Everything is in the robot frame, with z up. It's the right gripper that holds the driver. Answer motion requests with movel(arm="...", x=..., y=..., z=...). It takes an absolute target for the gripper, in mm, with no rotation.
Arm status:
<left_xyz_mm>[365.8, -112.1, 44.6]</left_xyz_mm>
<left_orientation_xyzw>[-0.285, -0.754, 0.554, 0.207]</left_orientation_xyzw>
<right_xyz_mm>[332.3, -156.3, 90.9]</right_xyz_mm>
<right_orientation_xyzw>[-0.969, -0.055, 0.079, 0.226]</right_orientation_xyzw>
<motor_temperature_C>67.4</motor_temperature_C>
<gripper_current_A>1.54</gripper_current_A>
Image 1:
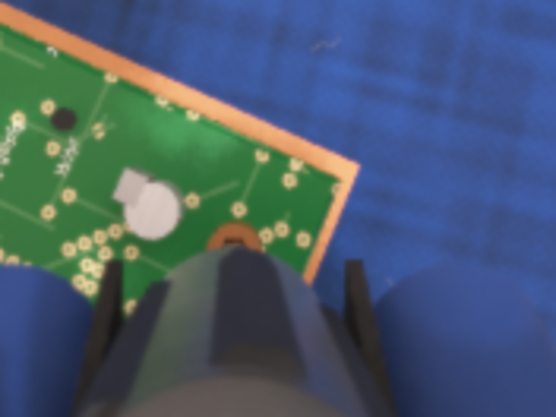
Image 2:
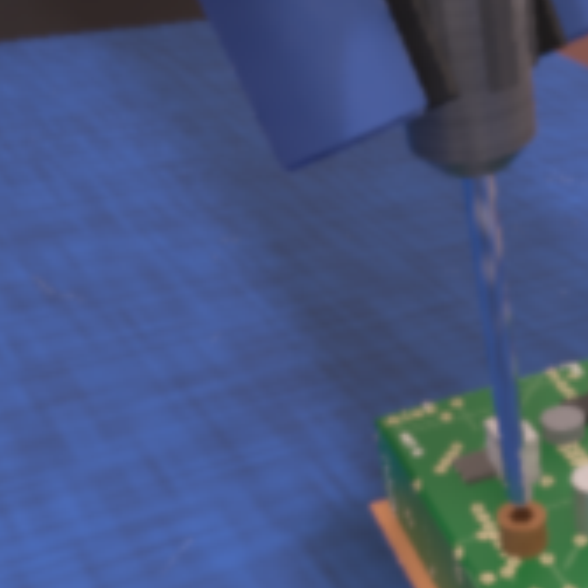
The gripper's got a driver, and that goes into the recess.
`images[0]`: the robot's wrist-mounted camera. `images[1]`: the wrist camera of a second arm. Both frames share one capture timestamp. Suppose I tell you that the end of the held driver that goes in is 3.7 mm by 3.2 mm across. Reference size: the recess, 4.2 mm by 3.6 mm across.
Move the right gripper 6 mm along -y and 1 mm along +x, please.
movel(arm="right", x=333.3, y=-162.3, z=90.9)
